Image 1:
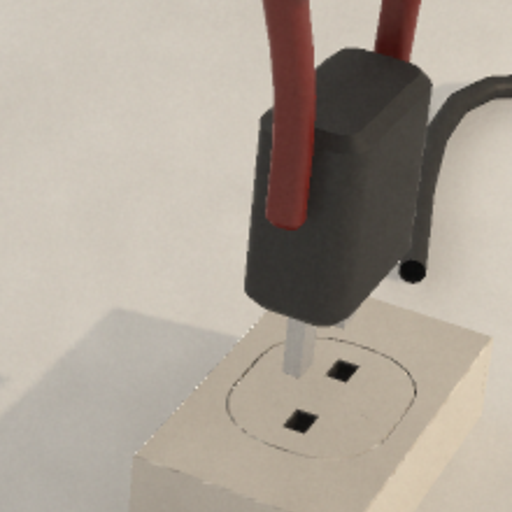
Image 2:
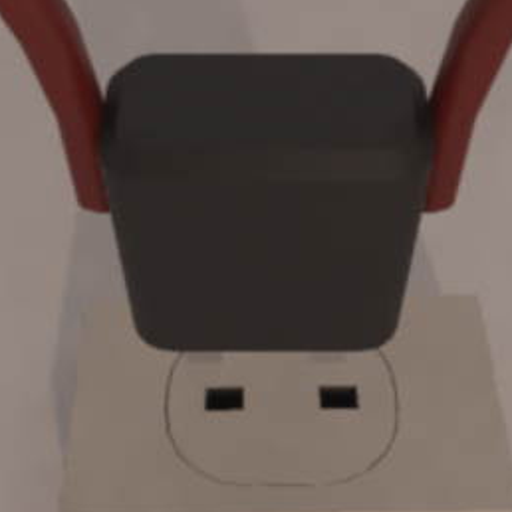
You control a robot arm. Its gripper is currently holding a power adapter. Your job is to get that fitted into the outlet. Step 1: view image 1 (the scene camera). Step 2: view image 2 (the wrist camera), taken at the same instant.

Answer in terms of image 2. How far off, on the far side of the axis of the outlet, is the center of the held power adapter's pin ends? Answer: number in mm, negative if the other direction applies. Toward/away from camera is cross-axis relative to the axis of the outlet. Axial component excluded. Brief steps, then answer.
Image 2: leading end at [266, 355], outlet at [281, 397]
Image 1: leading end at [319, 344], outlet at [321, 395]
Let g be the gap along the axis, d the offset away from image 2's camera, and s the offset to the right in image 2
s ≈ -3.0 mm
In image 2 it looks 7.6 mm out along the axis: 0.49 g + 0.87 d + 0.02 s = 7.6
In image 1 it looks 10.4 mm out along the axis: 0.82 g + 0.21 d + 0.53 s = 10.4
Solving: g = 14.5 mm, d = 0.7 mm
Answer: 0.7
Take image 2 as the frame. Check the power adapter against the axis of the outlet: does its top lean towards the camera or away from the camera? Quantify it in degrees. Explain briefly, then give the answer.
If it were straight, the power adapter would be seen about 32° from end-on
It's seen about 32° from end-on
Its top leans 32 - 32 = 0°
Answer: 0 deg
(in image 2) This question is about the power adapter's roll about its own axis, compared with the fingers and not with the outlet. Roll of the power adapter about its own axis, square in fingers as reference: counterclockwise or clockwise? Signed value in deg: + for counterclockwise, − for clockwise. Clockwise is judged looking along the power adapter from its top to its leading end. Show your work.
Across its leading end, its midline runs from [187, 355] to [344, 355]
Square in the fingers, that would run from [187, 355] to [344, 355]
So it's rolled about 0°
Answer: 0
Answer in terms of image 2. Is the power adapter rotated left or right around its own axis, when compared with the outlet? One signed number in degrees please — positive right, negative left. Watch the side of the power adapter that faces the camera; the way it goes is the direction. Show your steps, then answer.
Across its leading end, its midline runs from [187, 355] to [344, 355]
Matched to the outlet, that would run from [187, 356] to [344, 354]
So it's rolled about 1° left
Answer: -1
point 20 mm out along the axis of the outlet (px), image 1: [331, 317]
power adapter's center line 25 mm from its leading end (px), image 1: [331, 243]
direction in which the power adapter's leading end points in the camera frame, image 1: [-0.07, 0.88, 0.47]
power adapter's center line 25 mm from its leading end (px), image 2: [266, 270]
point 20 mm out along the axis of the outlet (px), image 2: [283, 341]
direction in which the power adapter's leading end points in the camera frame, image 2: [0.00, 0.61, 0.79]
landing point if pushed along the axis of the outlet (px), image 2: [266, 394]
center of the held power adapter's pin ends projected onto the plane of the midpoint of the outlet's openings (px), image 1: [313, 401]
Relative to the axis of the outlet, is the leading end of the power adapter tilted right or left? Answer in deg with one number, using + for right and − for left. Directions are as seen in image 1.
0
